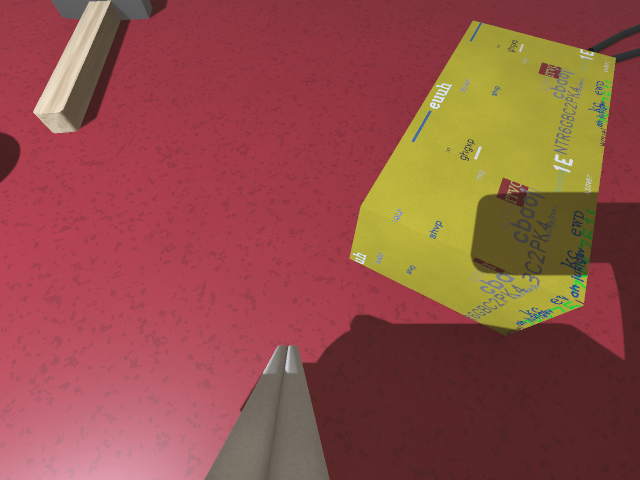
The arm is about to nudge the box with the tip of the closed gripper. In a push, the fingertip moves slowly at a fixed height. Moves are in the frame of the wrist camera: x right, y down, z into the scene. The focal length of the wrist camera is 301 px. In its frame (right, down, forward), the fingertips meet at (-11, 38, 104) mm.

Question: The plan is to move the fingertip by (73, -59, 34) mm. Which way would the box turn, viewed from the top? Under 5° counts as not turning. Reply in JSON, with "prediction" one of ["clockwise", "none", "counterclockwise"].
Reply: {"prediction": "none"}
